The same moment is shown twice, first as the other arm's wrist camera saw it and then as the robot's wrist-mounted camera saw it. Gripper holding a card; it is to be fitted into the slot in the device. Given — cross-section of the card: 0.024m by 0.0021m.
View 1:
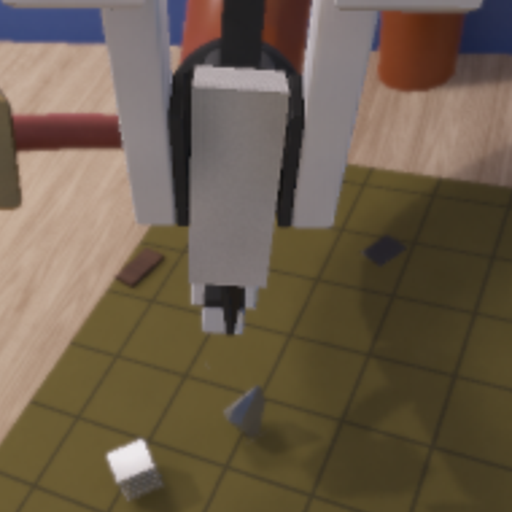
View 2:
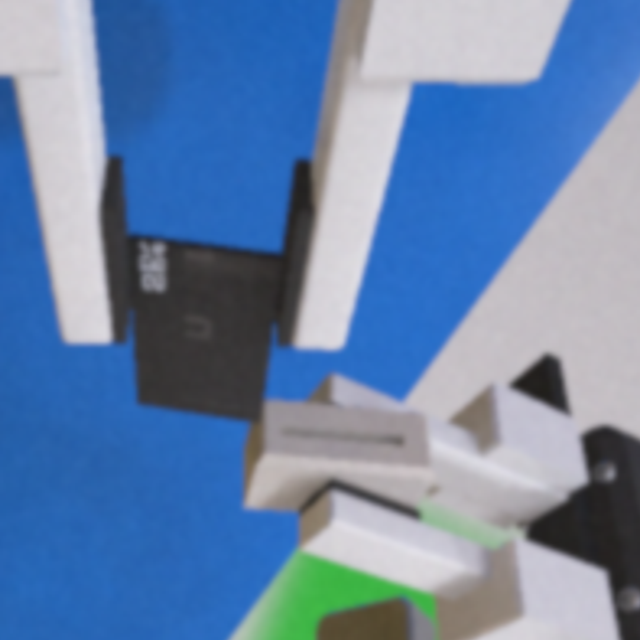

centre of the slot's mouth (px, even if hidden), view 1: (230, 171)
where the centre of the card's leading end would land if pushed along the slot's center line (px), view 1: (224, 297)
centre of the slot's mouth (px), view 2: (343, 435)
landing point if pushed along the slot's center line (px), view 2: (197, 419)
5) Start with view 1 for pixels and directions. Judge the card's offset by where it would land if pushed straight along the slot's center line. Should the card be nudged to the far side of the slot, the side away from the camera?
No
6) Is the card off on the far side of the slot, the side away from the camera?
Yes
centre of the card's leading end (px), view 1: (224, 292)
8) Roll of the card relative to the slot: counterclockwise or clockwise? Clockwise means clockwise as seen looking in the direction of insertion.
clockwise
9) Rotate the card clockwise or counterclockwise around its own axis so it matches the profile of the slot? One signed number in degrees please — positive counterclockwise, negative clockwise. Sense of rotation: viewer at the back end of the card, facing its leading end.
11
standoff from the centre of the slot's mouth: 2 mm
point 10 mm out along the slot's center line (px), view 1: (230, 155)
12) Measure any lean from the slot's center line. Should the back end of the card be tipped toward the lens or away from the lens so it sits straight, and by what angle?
Toward the lens, 5°
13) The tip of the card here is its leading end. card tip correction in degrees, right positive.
6
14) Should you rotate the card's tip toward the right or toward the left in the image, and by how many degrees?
Toward the right, 6°
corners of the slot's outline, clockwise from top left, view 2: (281, 424), (404, 435), (405, 445), (281, 435)
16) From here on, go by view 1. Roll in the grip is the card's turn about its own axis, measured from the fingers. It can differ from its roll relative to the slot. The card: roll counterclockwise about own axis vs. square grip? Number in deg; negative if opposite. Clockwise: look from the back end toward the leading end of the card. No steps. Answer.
-10
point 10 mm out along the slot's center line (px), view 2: (359, 398)
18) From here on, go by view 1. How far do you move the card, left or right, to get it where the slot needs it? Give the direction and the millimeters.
1 mm right
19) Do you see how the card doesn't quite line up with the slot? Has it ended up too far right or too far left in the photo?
It's ended up too far left.
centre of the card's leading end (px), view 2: (199, 411)
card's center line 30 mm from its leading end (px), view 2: (204, 259)
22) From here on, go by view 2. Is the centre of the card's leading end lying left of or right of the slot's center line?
left
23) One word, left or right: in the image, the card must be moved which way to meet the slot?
right
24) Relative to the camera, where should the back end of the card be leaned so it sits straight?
Toward the camera
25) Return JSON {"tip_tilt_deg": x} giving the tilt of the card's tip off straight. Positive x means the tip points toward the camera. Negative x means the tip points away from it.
{"tip_tilt_deg": 5}
